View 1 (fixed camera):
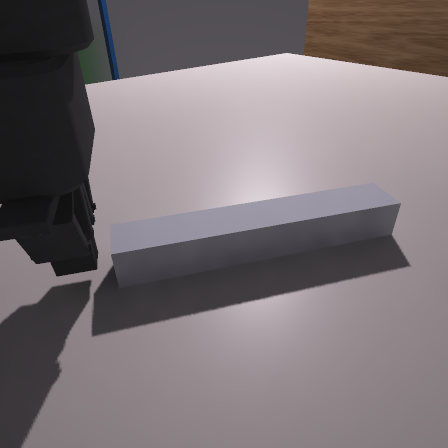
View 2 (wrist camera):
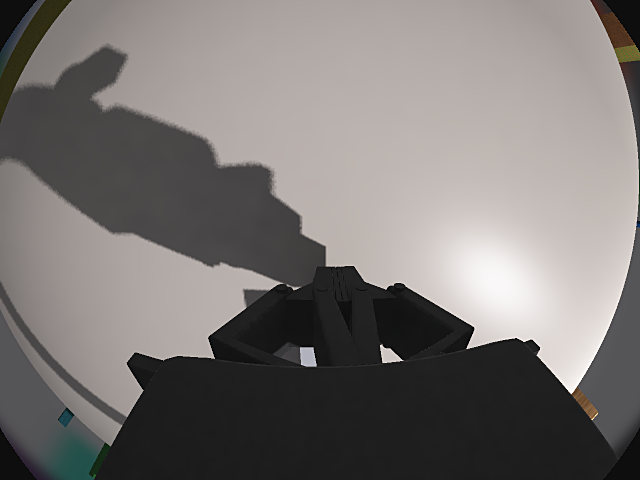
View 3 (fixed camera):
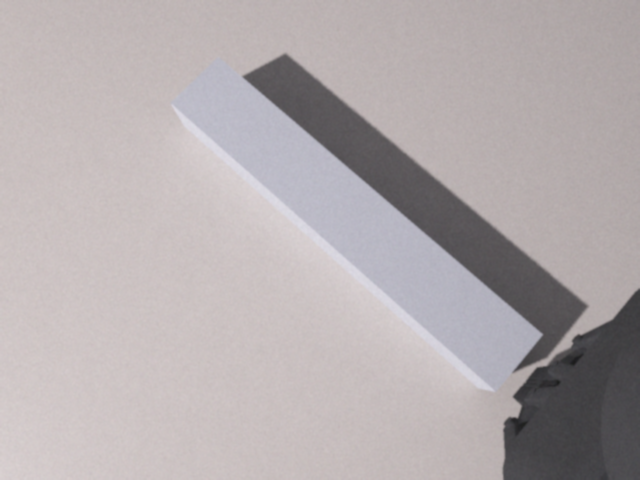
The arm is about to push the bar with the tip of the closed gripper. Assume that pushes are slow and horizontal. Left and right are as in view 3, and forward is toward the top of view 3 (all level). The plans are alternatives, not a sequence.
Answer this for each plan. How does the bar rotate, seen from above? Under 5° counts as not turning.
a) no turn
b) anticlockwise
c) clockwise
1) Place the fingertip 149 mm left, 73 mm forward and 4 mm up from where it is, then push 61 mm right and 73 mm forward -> c
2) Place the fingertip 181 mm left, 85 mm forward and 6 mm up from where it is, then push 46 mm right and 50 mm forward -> c
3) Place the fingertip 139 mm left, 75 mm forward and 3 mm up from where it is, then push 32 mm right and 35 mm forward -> c
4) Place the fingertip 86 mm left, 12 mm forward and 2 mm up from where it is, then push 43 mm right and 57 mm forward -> b
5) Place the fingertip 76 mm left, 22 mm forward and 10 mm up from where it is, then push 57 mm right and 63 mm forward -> b
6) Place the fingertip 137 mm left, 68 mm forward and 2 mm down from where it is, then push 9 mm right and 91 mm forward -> c
